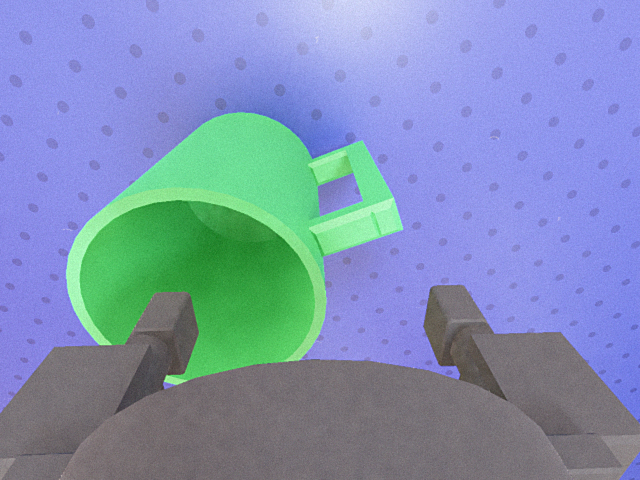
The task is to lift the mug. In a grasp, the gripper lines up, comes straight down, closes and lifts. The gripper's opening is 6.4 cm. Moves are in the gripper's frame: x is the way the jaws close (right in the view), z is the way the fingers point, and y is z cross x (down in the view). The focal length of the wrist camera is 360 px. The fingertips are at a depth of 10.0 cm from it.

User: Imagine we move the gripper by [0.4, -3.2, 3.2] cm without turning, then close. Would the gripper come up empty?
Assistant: Yes

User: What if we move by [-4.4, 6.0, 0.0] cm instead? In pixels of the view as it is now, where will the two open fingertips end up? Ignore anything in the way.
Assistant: [101, 447] and [282, 441]

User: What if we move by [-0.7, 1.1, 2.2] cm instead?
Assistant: [197, 295] and [382, 290]

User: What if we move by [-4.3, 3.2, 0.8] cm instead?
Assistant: [88, 373] and [279, 367]

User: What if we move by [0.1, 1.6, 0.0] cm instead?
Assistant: [207, 355] and [420, 349]

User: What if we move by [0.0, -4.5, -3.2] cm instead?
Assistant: [74, 219] and [536, 210]

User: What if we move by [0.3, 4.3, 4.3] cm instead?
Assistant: [244, 323] and [389, 319]

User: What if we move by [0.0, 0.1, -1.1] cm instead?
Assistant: [184, 345] and [437, 338]

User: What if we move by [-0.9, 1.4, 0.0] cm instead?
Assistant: [172, 350] and [389, 344]
